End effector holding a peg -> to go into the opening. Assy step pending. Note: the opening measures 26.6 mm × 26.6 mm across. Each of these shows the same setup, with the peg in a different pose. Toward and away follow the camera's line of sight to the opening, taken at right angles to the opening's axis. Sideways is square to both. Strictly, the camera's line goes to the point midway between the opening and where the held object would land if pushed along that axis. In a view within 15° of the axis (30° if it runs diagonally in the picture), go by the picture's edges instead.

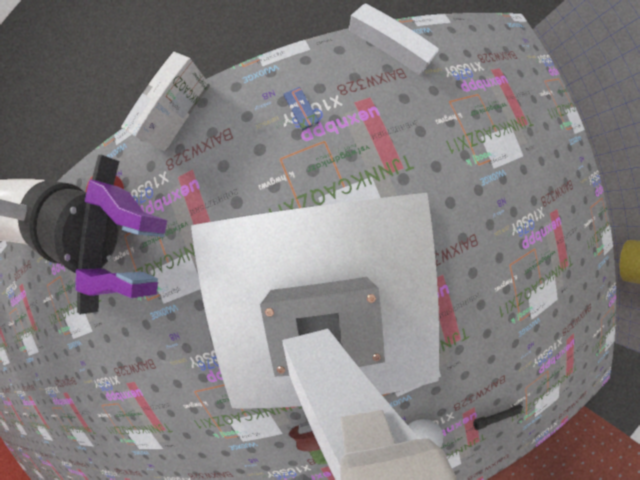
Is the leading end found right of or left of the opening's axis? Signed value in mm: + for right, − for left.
-7
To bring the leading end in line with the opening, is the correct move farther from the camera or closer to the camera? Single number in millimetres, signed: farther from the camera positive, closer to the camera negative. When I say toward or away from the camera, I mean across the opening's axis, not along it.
1
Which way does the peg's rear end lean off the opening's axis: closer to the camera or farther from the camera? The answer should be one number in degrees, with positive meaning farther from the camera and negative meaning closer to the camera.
6.8

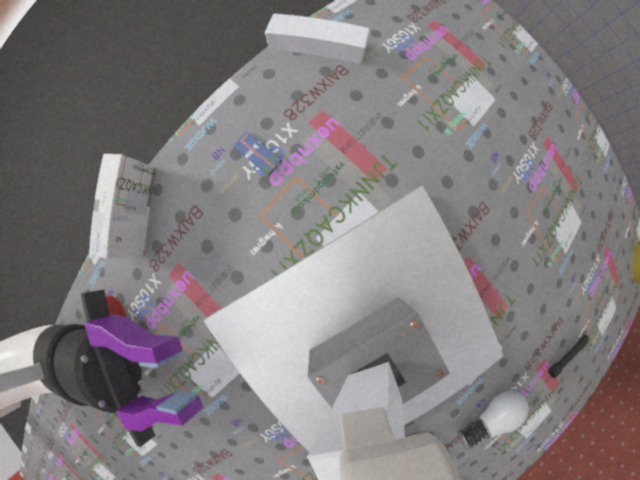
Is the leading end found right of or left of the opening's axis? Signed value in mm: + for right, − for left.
-3
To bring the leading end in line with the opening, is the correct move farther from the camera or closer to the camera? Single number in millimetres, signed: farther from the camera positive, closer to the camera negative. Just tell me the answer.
1
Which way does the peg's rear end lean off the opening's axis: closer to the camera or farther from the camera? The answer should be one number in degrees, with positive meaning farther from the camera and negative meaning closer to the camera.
-15.0

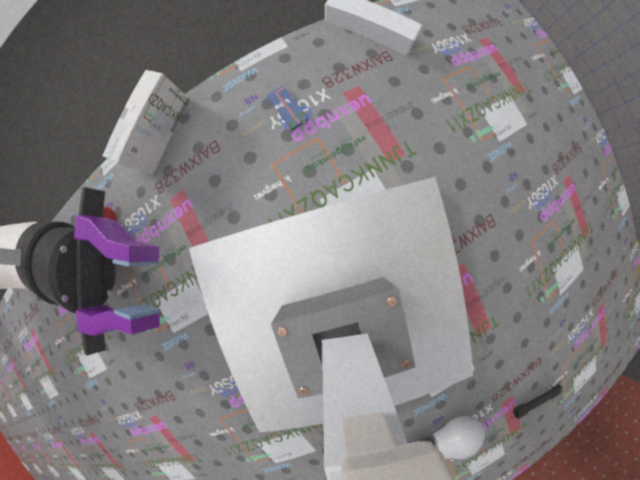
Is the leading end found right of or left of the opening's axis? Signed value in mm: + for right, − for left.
3
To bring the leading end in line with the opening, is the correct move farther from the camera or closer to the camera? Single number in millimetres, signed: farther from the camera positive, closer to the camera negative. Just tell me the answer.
-2
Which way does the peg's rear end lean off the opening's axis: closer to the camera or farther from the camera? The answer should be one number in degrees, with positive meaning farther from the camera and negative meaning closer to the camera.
5.0

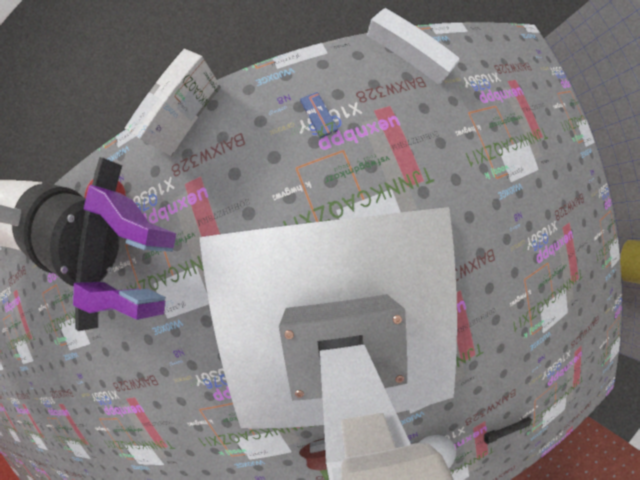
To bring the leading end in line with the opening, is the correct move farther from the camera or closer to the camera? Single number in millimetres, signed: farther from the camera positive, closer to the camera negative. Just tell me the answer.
0
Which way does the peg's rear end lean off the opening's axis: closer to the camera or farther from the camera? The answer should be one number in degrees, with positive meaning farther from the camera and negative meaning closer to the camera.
-0.2

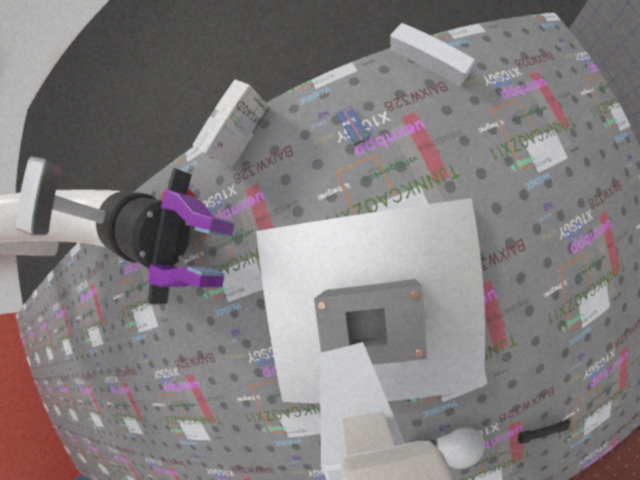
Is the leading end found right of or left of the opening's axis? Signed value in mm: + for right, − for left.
-5
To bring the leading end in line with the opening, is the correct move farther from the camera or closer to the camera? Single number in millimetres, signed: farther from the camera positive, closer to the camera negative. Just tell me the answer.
-13

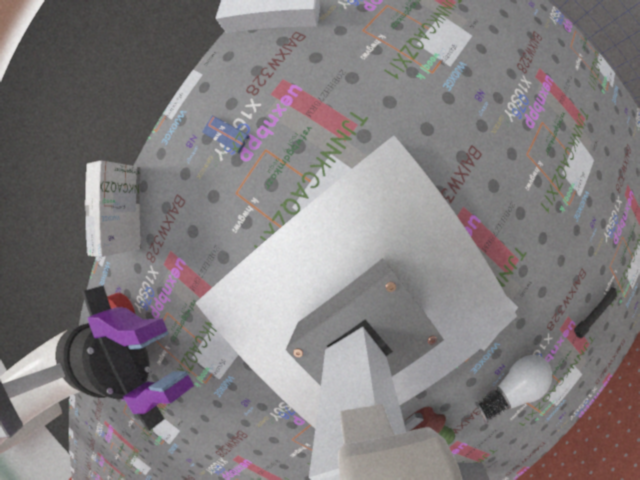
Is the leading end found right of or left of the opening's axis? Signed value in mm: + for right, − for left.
-2
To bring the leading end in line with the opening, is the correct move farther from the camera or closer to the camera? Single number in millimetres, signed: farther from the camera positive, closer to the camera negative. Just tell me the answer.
-1
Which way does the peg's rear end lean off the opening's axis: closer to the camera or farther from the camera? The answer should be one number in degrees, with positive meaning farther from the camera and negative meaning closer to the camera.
1.5

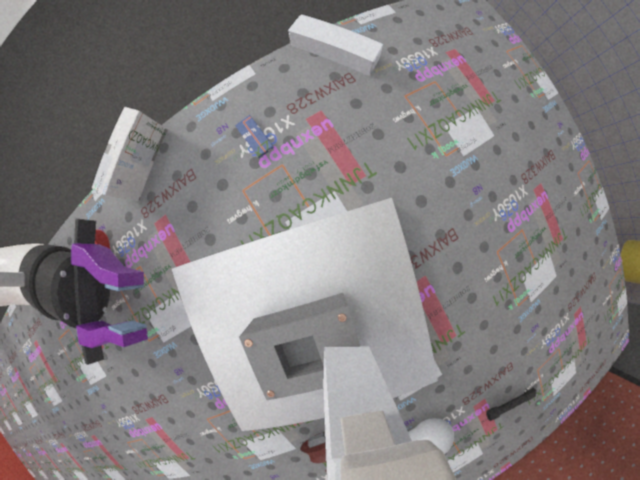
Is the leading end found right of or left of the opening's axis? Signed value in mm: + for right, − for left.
28
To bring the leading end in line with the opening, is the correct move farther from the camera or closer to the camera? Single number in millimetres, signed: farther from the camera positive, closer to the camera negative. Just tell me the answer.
8
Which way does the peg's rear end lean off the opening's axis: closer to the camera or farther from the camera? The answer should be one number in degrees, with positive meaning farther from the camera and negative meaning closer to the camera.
-0.4

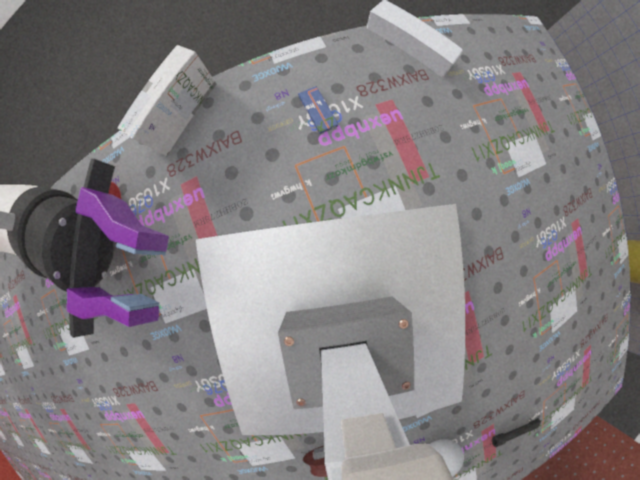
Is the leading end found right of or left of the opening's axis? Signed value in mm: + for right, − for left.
0
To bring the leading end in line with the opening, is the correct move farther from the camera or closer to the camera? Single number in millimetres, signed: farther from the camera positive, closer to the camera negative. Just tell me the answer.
0
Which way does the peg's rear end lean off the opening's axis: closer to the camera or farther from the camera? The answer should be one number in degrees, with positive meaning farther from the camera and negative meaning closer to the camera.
0.0
